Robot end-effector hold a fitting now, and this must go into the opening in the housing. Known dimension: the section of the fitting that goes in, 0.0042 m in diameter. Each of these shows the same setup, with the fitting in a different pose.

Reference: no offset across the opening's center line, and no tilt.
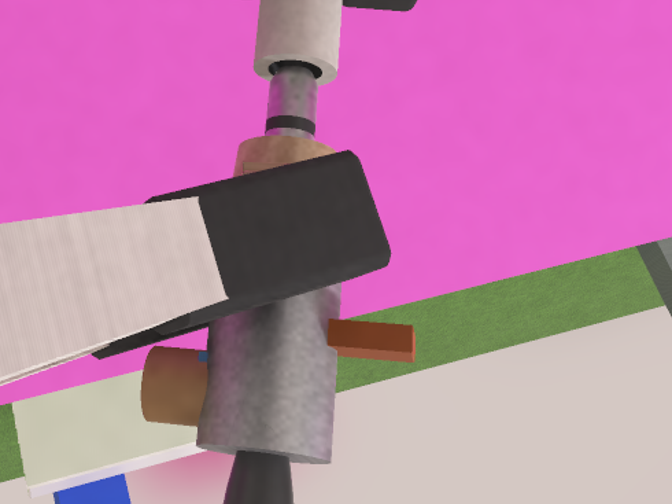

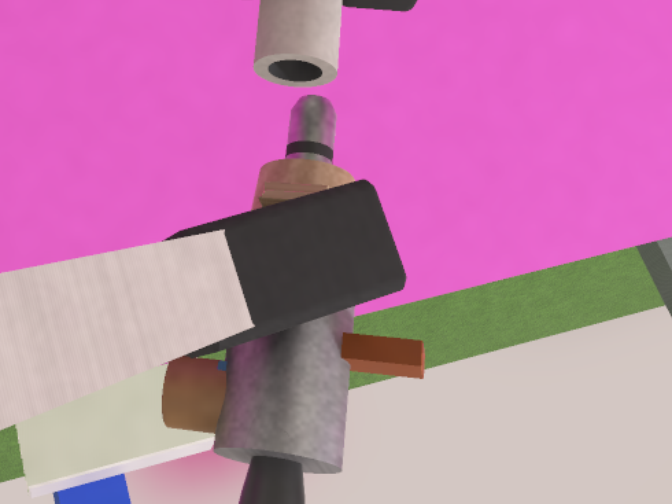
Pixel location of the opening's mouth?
[295, 71]

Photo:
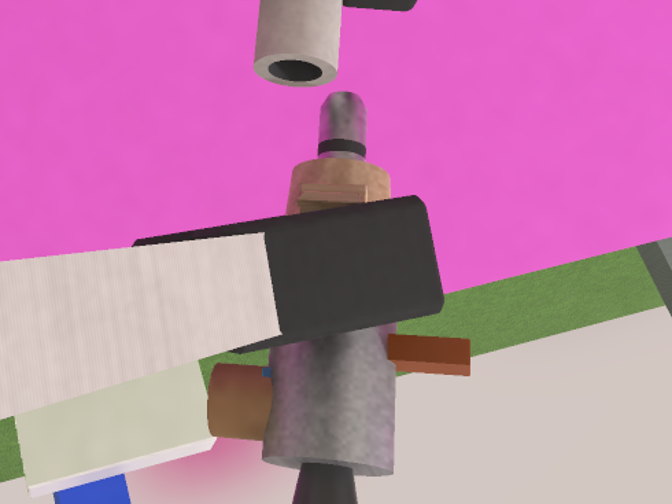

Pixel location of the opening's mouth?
[295, 71]

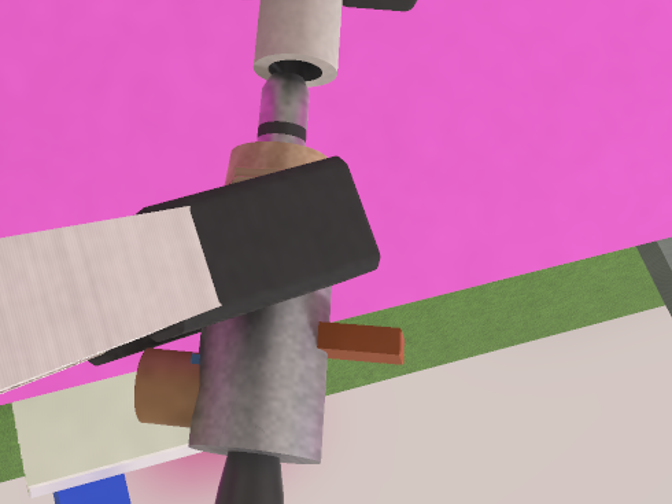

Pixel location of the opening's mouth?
[295, 71]

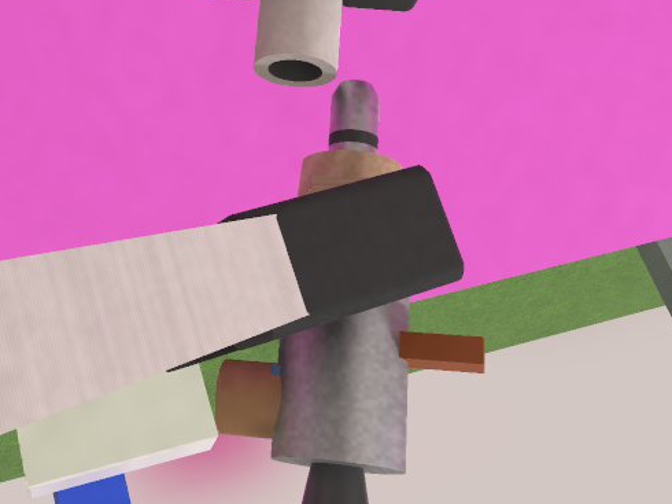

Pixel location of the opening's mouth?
[295, 71]

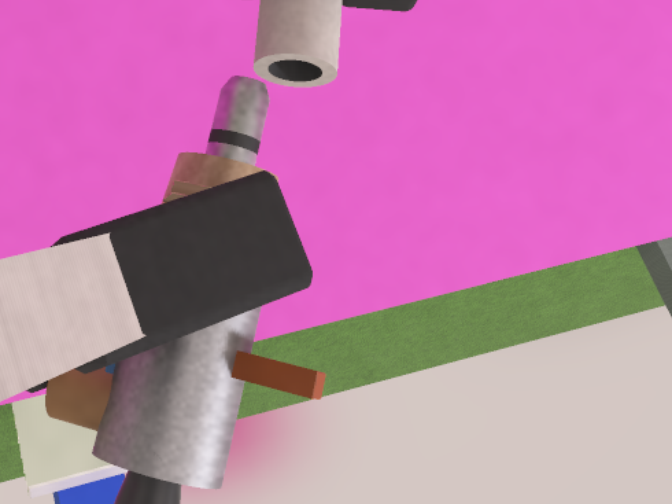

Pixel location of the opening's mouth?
[295, 71]

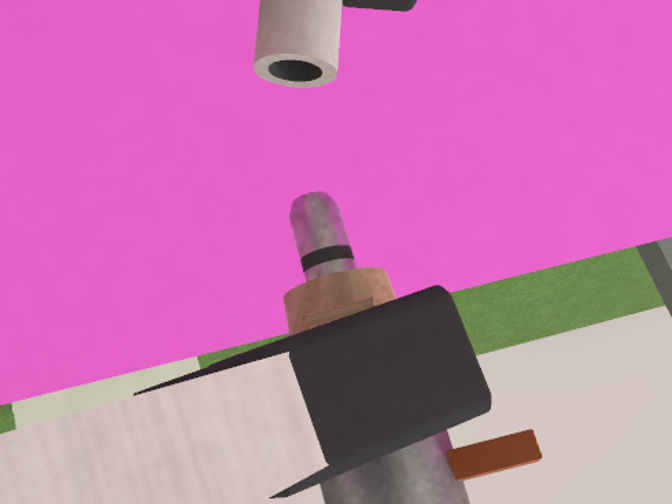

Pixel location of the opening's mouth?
[295, 71]
